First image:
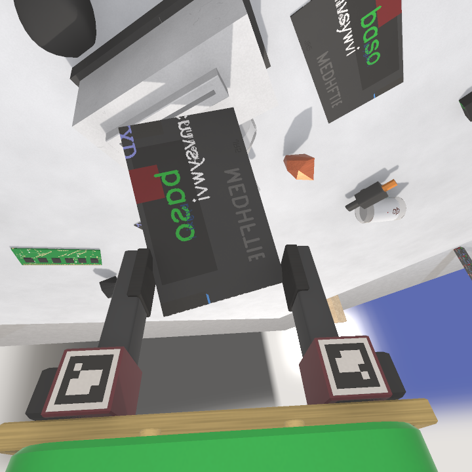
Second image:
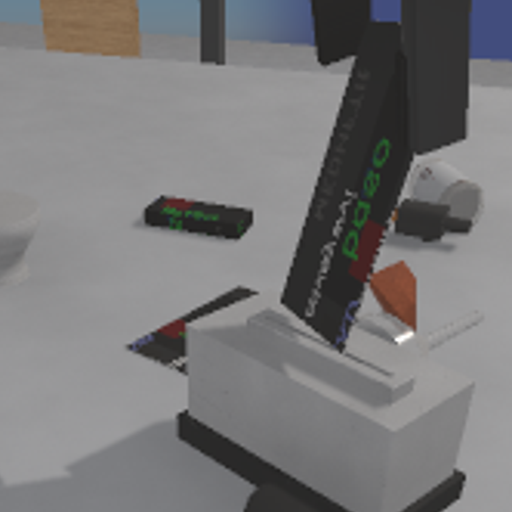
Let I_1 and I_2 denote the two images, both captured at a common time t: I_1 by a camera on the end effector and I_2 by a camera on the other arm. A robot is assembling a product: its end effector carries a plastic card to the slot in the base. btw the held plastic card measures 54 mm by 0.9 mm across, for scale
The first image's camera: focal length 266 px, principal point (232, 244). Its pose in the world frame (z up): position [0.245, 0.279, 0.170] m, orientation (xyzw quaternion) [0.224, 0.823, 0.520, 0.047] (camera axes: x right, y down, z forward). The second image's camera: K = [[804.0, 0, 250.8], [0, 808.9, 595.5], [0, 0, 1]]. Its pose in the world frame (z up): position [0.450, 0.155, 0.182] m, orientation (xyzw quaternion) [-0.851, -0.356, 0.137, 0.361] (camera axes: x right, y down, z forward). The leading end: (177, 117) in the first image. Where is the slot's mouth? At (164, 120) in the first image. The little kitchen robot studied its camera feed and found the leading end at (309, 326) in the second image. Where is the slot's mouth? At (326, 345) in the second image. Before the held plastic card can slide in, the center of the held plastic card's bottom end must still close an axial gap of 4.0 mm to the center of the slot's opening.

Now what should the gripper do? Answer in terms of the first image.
Tilt the plastic card's back end 9.7° to the left and 18.6° toward the viewer, pivoting on its leading end. Roll it 27.8° anticlockwise, as seen from its back end. Move the plastic card 6.2 mm to the left and 4.7 mm away from the viewer. Then guide it straight in.
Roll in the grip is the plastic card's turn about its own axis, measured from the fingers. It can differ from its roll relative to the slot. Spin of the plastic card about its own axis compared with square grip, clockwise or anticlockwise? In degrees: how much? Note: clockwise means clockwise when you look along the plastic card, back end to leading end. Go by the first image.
clockwise, 4.3°
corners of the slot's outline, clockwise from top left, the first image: (119, 143), (213, 89), (215, 93), (122, 146)
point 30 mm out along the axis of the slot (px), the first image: (167, 166)
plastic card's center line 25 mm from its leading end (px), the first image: (191, 166)
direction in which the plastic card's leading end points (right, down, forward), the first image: [-0.27, -0.96, 0.12]
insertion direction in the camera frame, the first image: [-0.15, -0.88, 0.45]
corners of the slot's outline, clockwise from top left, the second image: (265, 317), (269, 315), (394, 375), (390, 377)
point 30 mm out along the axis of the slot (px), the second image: (335, 253)
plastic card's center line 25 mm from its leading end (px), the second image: (335, 248)
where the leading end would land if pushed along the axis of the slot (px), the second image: (308, 337)
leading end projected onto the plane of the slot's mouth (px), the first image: (177, 111)
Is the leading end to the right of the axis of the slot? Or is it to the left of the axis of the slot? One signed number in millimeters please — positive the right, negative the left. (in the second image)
-6.4
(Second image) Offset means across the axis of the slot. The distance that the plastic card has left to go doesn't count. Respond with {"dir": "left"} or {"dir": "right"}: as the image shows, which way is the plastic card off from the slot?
{"dir": "left"}
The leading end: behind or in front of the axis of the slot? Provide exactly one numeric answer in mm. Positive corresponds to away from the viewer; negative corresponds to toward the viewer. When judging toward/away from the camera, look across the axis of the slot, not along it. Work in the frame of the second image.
4.4
